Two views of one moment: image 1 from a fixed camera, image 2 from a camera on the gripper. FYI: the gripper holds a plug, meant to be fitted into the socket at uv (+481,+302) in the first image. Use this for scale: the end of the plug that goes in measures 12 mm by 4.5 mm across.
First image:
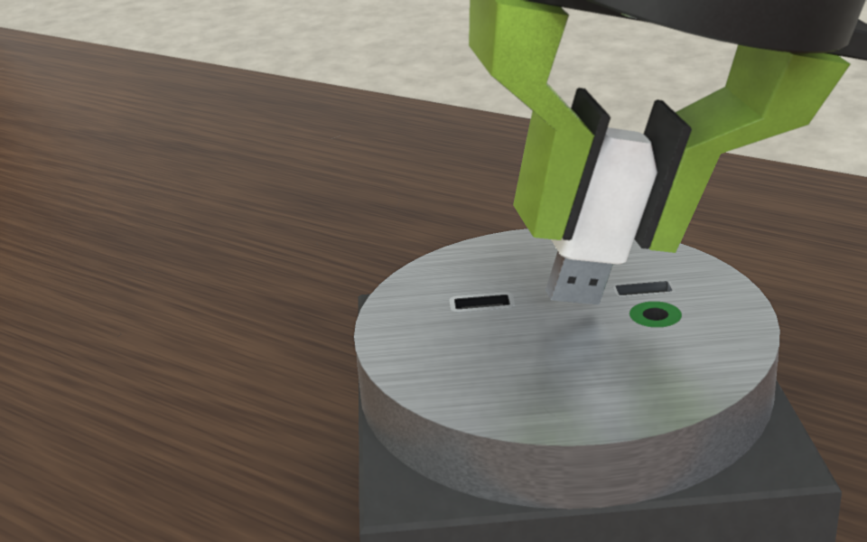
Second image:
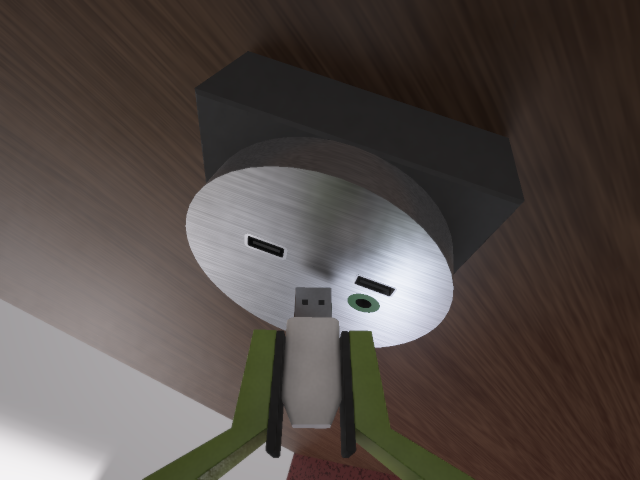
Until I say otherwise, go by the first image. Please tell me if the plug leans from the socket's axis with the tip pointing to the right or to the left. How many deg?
17 degrees left
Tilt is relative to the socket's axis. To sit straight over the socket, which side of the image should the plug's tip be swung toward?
Right
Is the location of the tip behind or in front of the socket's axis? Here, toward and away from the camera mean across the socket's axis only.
in front
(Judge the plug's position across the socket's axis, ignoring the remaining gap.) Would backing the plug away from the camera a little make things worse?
No
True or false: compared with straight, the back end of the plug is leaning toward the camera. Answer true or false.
false
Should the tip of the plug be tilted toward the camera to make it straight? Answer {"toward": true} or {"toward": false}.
{"toward": false}
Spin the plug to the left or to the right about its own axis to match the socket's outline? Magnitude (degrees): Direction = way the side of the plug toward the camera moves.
10 degrees left
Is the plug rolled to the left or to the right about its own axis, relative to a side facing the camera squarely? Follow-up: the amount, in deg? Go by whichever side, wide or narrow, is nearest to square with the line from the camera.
28 degrees right
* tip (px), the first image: [572, 297]
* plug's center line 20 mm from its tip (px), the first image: [598, 219]
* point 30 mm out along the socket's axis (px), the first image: [476, 183]
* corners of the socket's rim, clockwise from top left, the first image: [453, 298], [507, 294], [510, 305], [455, 309]
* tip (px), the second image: [313, 290]
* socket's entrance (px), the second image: [265, 246]
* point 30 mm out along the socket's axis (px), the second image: [221, 327]
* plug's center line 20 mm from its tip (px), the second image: [312, 349]
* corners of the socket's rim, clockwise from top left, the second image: [247, 235], [284, 248], [282, 258], [247, 245]
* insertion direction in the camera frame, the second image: [0.28, -0.70, 0.65]
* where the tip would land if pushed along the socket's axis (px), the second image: [316, 280]
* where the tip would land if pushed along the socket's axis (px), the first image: [572, 313]
